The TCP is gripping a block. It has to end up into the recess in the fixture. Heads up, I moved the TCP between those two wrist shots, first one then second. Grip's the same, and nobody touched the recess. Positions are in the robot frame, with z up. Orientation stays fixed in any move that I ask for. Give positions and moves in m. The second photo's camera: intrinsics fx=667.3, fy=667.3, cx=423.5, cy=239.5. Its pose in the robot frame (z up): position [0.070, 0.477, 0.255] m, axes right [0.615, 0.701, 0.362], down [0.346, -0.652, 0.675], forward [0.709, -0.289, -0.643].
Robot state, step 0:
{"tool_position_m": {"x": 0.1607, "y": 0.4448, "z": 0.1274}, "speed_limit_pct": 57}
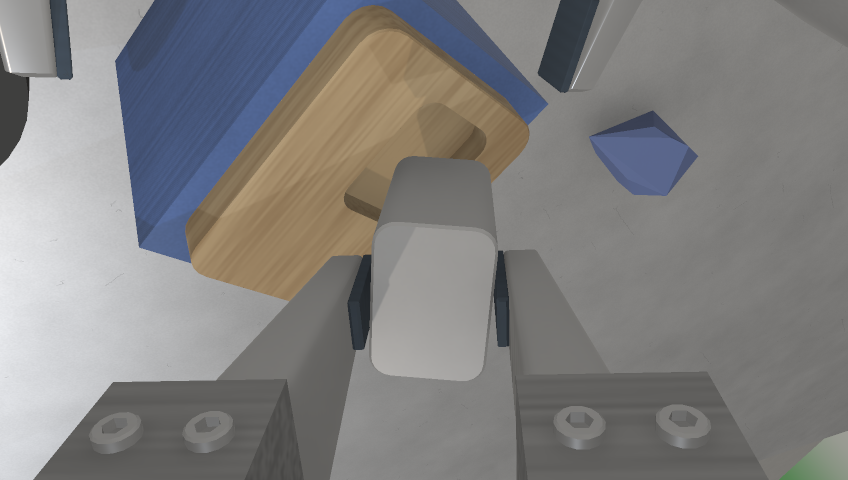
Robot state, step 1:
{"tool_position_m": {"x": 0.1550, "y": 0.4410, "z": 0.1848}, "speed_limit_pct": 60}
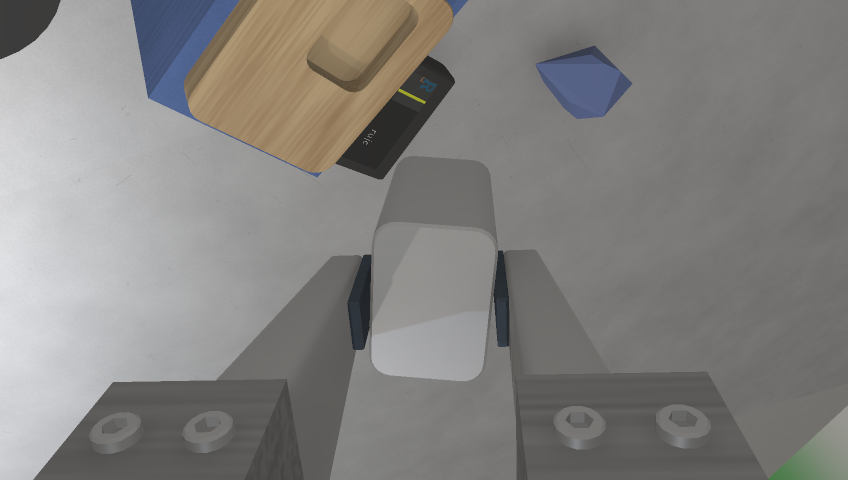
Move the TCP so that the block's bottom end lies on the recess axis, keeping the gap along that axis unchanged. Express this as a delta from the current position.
{"x": -0.0009, "y": 0.0074, "z": 0.0000}
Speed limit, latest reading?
60%
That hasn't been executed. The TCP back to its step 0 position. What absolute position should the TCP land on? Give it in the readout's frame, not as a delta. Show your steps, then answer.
Now at {"x": 0.1550, "y": 0.4410, "z": 0.1848}
Move by {"x": 0.0057, "y": 0.0038, "z": -0.0574}
x: 0.1550 + 0.0057 = 0.1607
y: 0.4410 + 0.0038 = 0.4448
z: 0.1848 - 0.0574 = 0.1274
Answer: {"x": 0.1607, "y": 0.4448, "z": 0.1274}
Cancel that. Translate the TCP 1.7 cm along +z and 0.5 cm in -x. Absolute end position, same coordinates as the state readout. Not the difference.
{"x": 0.1500, "y": 0.4410, "z": 0.2018}
